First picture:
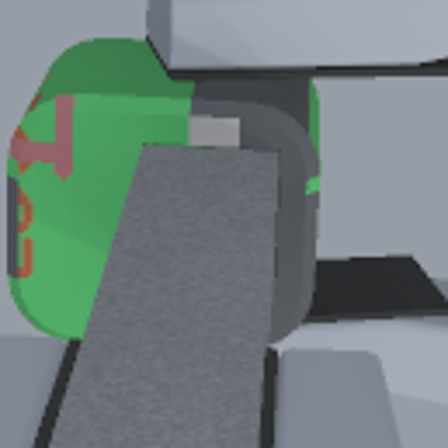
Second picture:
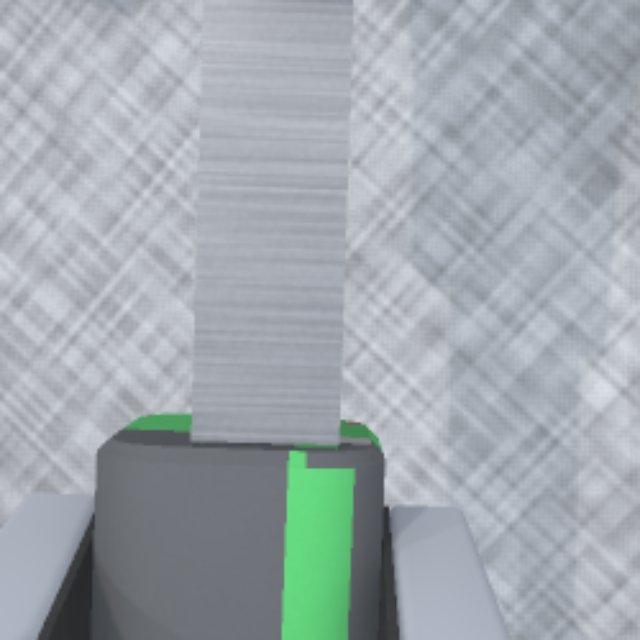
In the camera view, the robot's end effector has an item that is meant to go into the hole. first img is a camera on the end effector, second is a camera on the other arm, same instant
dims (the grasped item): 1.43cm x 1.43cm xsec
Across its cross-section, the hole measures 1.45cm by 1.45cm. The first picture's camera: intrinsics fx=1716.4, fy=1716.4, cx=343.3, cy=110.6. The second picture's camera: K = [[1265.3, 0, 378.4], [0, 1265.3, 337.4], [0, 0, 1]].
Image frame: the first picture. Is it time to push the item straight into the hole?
Yes. It's lined up and straight, so push it straight in.
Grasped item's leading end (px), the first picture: [209, 212]
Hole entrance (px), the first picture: [209, 211]
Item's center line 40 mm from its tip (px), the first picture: [178, 383]
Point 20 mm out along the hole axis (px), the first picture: [197, 285]
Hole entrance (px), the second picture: [268, 437]
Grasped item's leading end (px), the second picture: [268, 434]
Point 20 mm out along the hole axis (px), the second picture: [275, 241]
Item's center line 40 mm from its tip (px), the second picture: [280, 41]
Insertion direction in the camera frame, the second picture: [-0.04, 1.00, 0.04]
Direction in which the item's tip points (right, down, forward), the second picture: [-0.03, 1.00, 0.04]
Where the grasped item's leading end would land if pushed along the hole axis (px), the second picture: [268, 436]
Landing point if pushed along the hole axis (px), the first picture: [209, 211]
